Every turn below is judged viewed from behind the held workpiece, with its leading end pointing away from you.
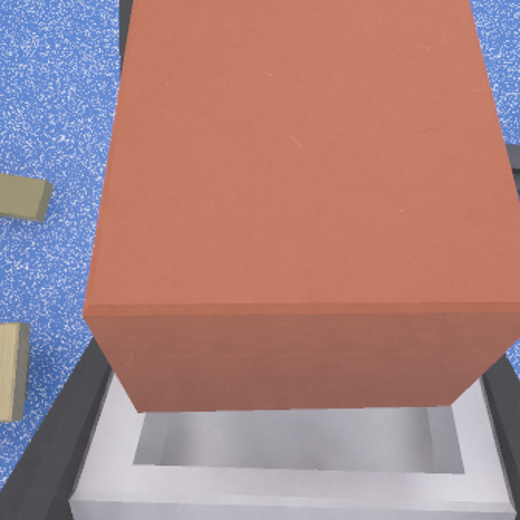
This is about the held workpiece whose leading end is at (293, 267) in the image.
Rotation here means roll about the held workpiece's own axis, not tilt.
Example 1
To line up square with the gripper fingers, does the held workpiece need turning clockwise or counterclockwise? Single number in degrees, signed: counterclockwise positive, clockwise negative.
2
